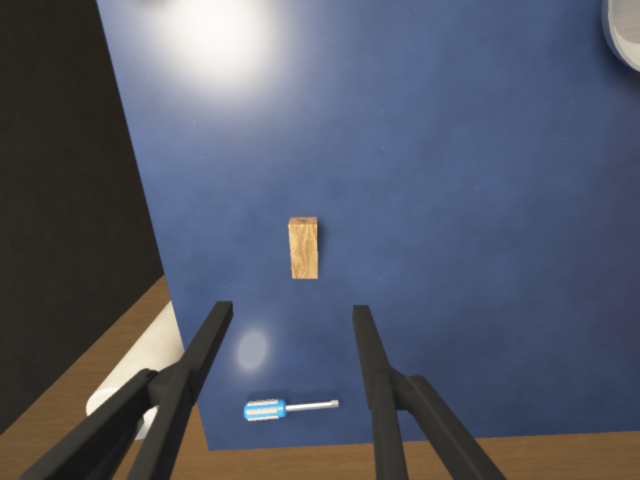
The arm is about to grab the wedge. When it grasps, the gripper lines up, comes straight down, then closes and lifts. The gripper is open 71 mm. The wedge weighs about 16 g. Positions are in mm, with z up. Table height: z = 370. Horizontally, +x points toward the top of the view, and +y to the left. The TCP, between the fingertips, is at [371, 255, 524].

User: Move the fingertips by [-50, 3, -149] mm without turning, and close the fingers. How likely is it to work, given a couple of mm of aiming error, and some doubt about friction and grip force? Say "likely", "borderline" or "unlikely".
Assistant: borderline
